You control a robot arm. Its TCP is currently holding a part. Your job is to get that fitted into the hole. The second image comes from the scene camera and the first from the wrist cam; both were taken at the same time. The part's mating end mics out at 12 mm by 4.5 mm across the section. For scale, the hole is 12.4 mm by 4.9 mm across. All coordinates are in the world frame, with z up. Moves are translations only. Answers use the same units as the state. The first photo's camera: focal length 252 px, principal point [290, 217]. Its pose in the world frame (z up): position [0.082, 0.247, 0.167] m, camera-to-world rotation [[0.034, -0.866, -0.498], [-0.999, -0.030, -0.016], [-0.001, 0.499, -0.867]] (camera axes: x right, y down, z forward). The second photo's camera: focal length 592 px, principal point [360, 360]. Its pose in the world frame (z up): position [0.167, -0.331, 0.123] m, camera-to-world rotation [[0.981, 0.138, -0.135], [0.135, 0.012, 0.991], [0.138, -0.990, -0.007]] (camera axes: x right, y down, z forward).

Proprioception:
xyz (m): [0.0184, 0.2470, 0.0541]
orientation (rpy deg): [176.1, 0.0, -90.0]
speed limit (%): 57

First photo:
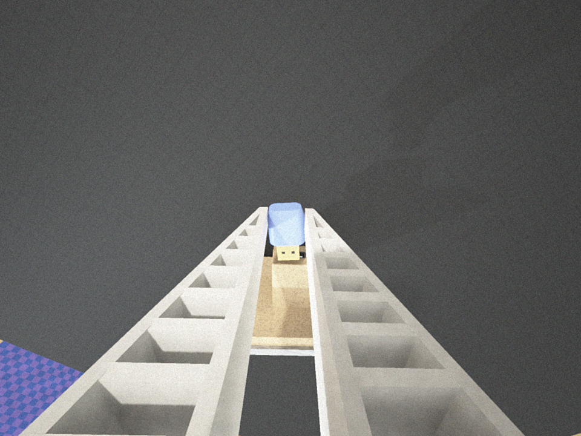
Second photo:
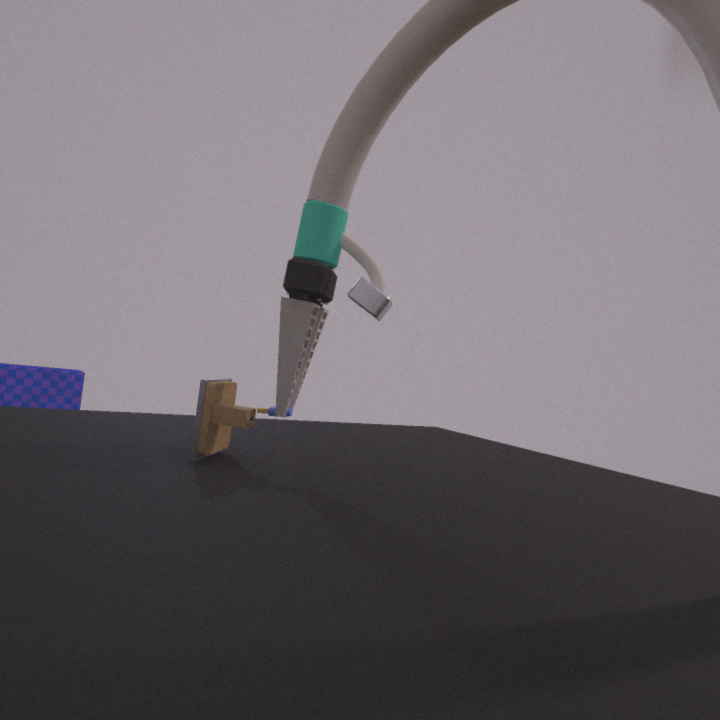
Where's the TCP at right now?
[0.0184, 0.2470, 0.0541]

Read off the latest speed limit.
57%
